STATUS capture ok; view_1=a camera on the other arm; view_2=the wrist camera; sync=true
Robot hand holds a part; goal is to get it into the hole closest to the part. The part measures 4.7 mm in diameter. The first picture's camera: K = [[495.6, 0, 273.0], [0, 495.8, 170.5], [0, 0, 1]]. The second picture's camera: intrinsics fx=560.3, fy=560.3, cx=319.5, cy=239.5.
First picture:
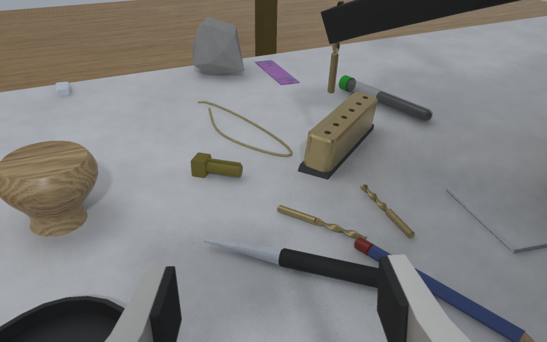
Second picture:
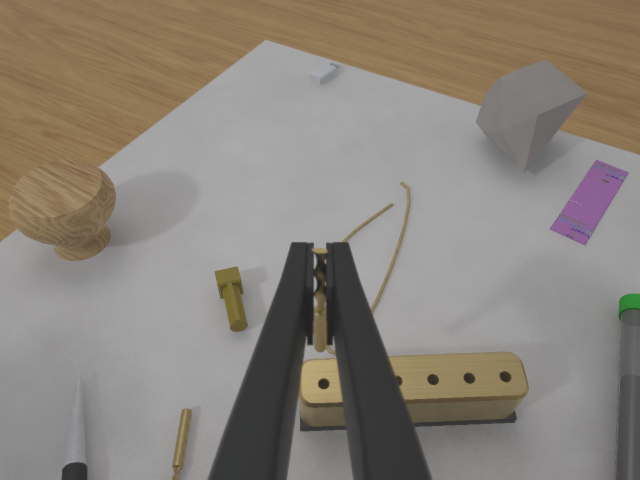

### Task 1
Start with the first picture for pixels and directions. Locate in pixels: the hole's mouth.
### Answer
(327, 132)

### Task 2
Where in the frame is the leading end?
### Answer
(330, 92)

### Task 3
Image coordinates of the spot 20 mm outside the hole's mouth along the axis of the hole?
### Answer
(332, 106)

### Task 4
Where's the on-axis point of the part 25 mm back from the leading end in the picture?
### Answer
(334, 55)

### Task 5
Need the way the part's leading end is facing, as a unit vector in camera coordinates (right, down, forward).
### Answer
[-0.04, 0.86, 0.51]

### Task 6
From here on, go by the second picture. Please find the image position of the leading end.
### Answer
(320, 347)

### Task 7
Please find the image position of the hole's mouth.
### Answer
(323, 383)

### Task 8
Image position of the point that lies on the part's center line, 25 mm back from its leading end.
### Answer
(320, 311)

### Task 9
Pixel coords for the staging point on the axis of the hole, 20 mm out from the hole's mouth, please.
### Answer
(324, 364)

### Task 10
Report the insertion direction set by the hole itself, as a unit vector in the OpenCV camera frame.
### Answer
[0.00, 0.59, 0.81]

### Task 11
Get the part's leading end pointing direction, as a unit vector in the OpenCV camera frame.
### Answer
[0.00, 0.65, 0.76]

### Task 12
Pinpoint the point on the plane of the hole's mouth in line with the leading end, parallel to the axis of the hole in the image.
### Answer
(320, 378)

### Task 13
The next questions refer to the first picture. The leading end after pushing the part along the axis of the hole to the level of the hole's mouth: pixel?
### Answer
(323, 132)

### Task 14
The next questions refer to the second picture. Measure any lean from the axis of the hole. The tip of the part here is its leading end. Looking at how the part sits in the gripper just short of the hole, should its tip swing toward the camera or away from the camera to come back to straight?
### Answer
Its tip should swing 3.8° away from the camera.

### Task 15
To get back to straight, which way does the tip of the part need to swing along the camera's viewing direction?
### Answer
Away from the camera

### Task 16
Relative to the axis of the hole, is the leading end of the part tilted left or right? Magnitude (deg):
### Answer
right, 0.2°

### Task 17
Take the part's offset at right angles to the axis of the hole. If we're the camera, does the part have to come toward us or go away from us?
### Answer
toward us

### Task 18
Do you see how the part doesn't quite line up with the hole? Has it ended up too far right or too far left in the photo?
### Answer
It's ended up too far left.

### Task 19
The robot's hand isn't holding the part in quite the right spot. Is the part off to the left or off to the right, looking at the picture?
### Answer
It's off to the left.
